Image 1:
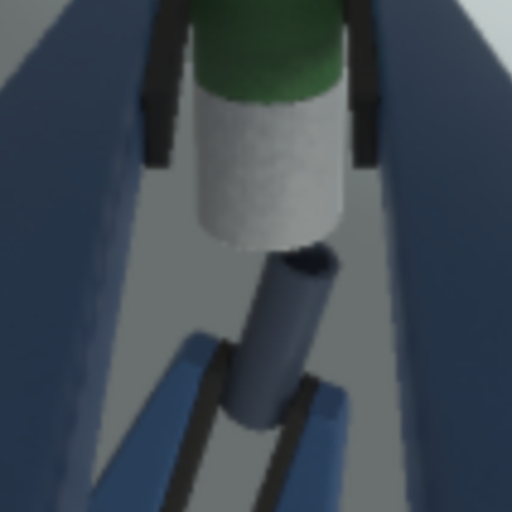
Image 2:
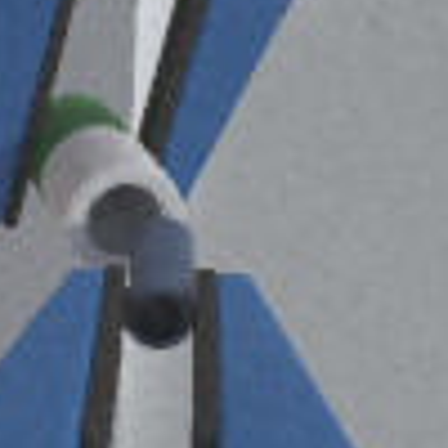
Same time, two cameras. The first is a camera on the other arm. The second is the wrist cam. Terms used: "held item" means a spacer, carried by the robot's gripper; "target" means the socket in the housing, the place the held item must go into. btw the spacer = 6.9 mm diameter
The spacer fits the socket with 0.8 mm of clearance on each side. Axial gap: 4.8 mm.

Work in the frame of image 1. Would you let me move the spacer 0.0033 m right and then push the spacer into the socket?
Not yet. That move goes the wrong way. Swing the spacer's tail end 15.2° right and 5.2° to the near side, pivoting on its leading end. Move the spacer 0.0033 m left. Then push it straight in.
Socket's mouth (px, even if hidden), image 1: [269, 214]
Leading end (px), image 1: [304, 256]
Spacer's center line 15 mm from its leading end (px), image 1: [264, 375]
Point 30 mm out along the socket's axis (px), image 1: [271, 476]
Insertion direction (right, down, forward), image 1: [0.00, -0.92, -0.40]
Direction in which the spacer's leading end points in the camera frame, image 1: [0.26, -0.85, -0.46]
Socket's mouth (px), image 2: [125, 222]
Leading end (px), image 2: [163, 246]
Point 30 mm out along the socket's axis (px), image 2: [200, 330]
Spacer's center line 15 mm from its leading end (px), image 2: [159, 301]
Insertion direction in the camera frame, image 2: [-0.26, -0.41, 0.88]
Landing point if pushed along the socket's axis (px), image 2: [153, 231]
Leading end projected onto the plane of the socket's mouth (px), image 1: [304, 212]
